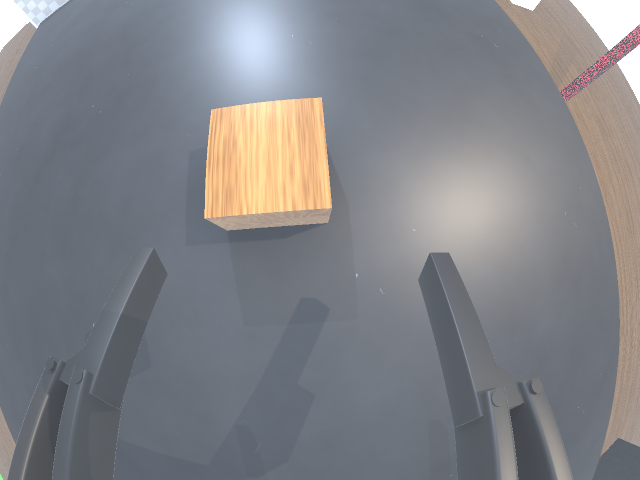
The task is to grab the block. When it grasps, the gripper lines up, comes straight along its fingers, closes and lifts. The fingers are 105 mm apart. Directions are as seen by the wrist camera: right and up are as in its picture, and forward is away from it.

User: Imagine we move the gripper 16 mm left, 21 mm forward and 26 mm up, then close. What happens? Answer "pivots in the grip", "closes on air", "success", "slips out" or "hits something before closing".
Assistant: closes on air
